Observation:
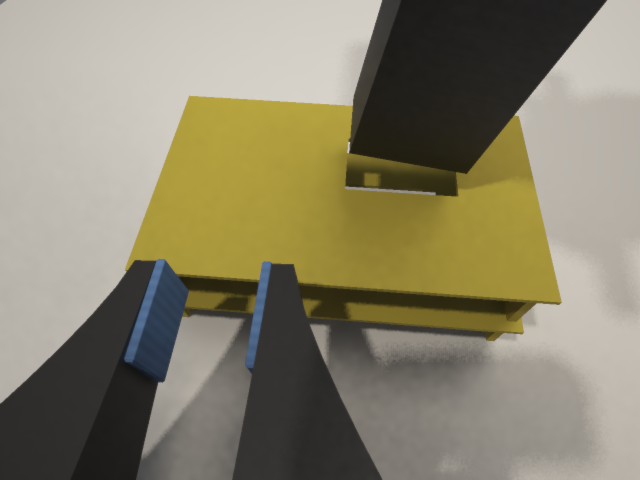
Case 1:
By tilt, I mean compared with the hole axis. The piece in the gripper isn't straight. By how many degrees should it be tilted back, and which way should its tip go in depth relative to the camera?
3°, tip toward the camera

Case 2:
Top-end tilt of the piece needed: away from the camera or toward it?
The top end needs tilting 3° away from the camera.

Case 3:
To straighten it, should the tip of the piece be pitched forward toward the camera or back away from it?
The tip should be pitched forward toward the camera.

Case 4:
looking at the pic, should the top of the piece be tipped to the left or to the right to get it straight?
left
